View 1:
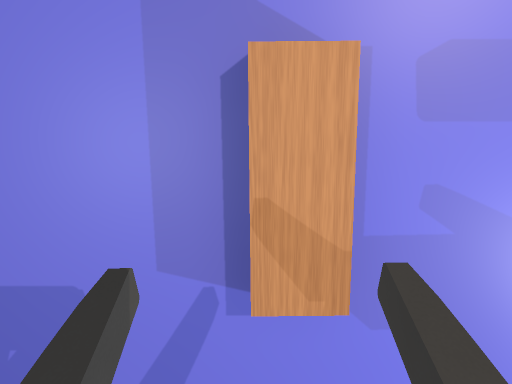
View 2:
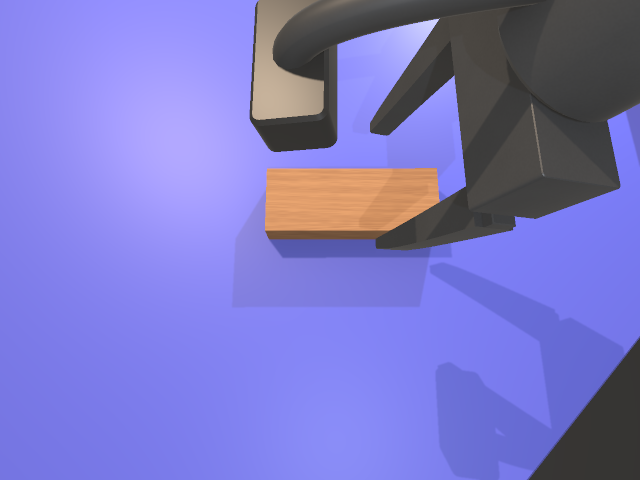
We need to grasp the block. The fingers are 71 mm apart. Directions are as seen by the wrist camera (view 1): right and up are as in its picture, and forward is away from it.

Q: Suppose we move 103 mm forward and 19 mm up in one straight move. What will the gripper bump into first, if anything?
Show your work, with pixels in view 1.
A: Path of the gripper's tip: [258, 279] to [256, 203]
Height above the table: 119 mm to 14 mm
After 87 mm, a finger hits the block at [323, 217].
Answer: The block

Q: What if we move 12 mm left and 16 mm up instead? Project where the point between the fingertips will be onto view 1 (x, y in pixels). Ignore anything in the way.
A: [217, 225]

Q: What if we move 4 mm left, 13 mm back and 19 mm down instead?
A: [242, 367]

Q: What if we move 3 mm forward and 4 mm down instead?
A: [258, 290]

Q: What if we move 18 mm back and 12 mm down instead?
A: [257, 345]
